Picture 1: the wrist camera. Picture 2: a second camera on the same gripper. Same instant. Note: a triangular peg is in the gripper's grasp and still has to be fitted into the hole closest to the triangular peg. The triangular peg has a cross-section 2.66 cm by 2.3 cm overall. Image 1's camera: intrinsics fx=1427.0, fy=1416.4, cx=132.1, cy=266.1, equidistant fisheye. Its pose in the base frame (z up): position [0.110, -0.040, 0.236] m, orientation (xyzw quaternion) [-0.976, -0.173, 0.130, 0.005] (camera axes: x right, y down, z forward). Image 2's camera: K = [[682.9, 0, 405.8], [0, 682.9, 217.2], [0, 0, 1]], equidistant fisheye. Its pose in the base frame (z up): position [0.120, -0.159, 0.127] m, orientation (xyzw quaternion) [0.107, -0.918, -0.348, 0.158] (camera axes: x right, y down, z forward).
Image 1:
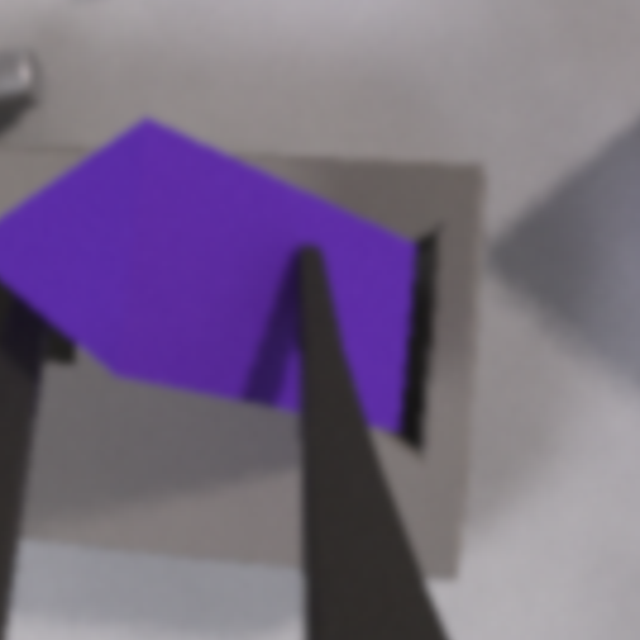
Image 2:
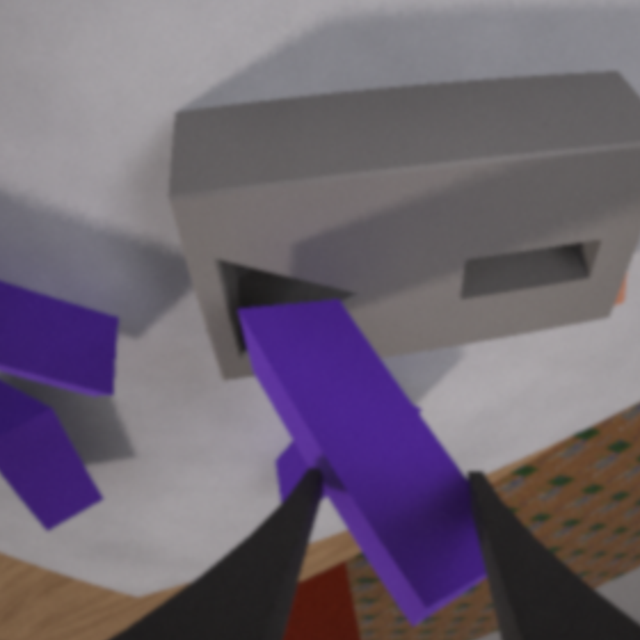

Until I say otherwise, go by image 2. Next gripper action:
Swing the triangular peg's back end 21° to the left and 6° nearer to the camera, pivoting on its tip. Then slide it straight in.
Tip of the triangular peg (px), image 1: (357, 335)
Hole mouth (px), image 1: (363, 338)
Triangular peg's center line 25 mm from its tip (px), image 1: (271, 308)
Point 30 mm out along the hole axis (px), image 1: (341, 337)
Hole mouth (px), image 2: (273, 307)
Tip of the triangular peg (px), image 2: (277, 328)
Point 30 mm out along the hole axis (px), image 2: (288, 424)
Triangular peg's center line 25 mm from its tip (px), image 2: (335, 420)
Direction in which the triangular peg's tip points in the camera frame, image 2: [-0.54, -0.66, 0.52]
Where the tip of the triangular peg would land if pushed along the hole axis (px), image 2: (275, 308)
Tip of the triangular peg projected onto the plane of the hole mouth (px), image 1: (361, 335)
